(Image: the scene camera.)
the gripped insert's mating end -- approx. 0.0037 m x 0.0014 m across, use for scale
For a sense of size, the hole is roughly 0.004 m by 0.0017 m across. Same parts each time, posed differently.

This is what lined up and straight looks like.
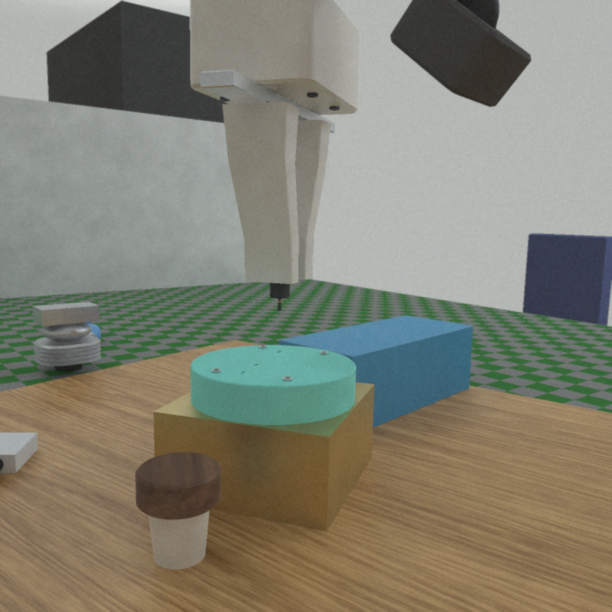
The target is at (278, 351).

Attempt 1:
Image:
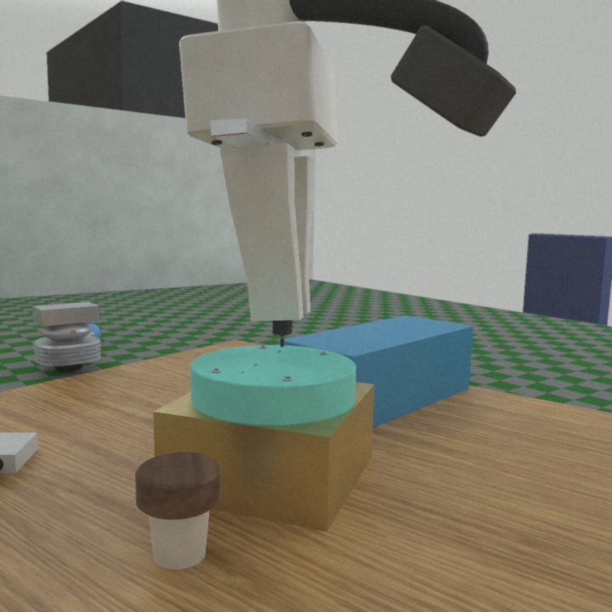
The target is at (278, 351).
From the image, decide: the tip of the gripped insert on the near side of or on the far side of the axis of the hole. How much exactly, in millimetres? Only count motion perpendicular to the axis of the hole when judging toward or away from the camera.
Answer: 1.2 mm to the near side

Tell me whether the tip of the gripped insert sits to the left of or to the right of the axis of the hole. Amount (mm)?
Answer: 1.6 mm right
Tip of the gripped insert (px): (282, 346)

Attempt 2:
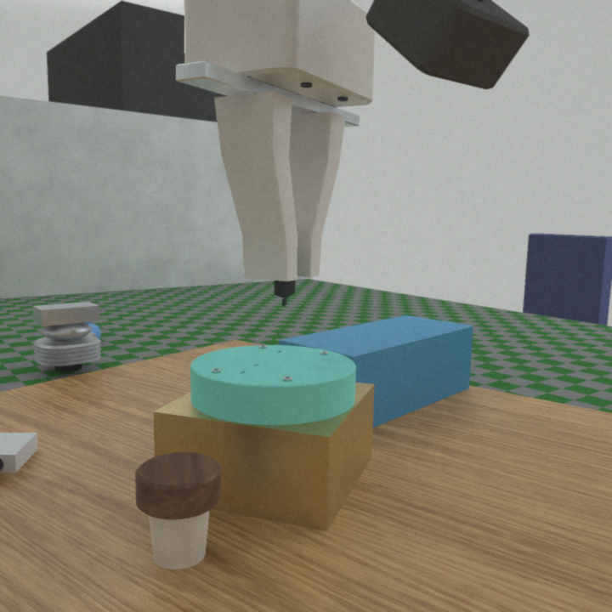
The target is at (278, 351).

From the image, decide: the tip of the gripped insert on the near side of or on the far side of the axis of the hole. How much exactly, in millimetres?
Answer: 0.8 mm to the near side

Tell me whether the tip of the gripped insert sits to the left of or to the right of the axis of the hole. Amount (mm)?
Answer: 2.4 mm right
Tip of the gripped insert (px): (284, 305)

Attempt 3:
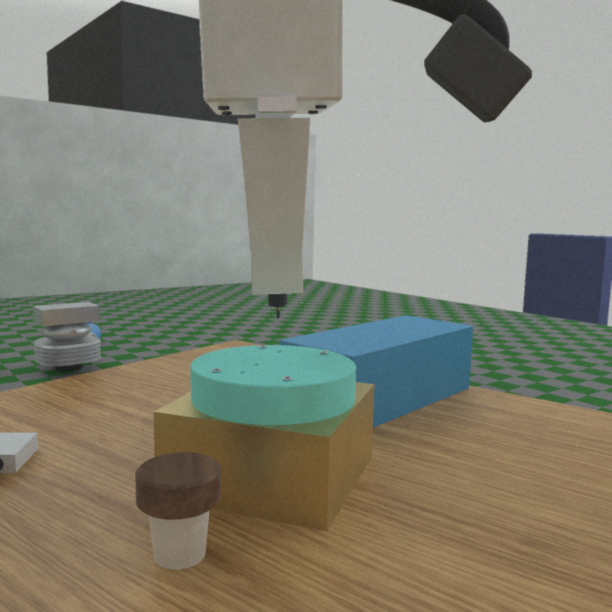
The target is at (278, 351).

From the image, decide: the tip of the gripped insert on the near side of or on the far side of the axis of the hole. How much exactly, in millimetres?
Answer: 1.8 mm to the far side

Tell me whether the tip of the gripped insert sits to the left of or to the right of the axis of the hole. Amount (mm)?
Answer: 0.6 mm left
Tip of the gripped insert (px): (278, 317)

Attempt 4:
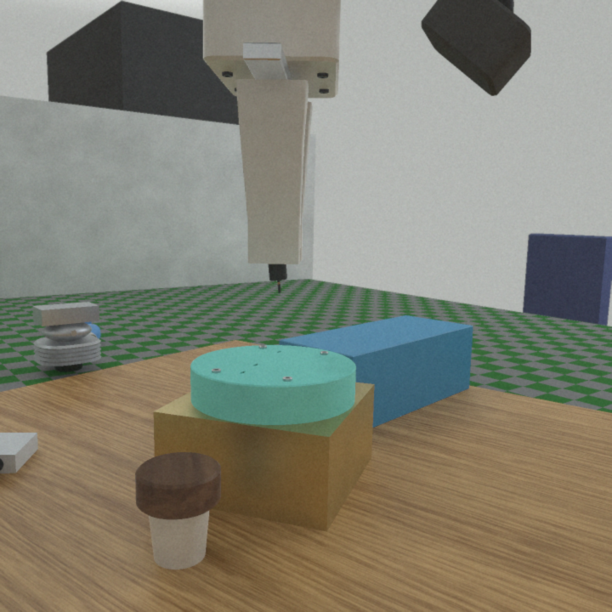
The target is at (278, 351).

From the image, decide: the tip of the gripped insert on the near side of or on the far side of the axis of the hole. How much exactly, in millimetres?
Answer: 0.0 mm

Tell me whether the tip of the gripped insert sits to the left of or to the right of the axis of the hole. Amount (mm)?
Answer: 0.1 mm left
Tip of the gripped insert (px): (279, 292)

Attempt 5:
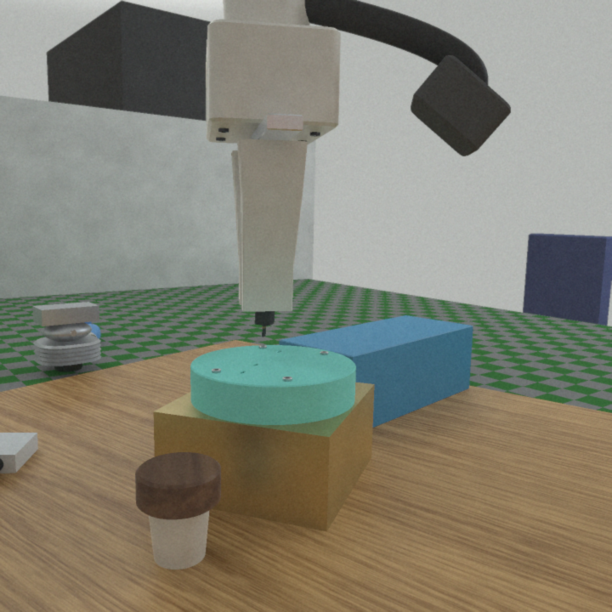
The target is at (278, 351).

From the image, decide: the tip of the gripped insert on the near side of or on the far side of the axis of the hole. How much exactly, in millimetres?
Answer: 7.2 mm to the far side

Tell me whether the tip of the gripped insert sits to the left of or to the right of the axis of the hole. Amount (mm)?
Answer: 7.8 mm left
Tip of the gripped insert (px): (263, 336)

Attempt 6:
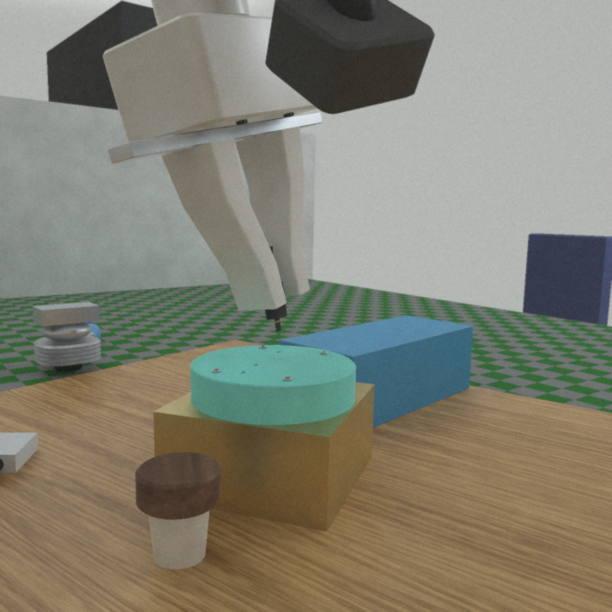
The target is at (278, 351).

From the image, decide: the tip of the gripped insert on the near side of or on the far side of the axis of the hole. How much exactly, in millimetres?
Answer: 1.9 mm to the near side

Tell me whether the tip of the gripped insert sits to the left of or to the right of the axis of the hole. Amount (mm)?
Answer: 0.2 mm left
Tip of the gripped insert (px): (278, 331)

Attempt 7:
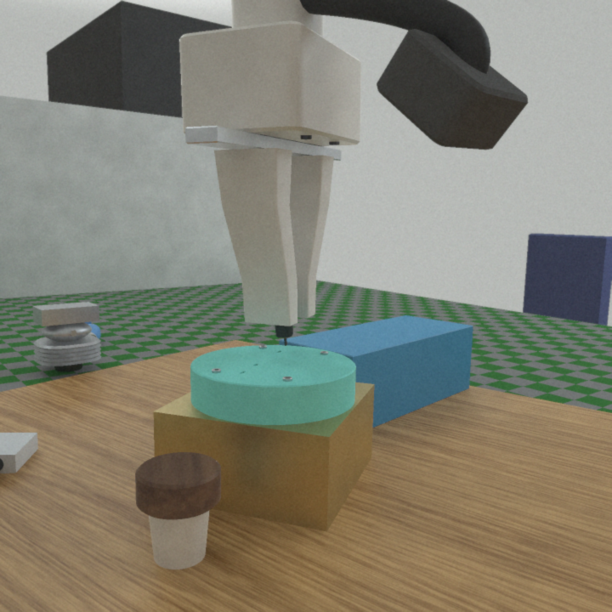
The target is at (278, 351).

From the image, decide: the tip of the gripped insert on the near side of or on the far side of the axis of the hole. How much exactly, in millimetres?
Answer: 1.9 mm to the far side

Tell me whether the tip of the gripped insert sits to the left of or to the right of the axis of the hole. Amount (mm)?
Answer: 3.4 mm right
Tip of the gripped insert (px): (285, 344)
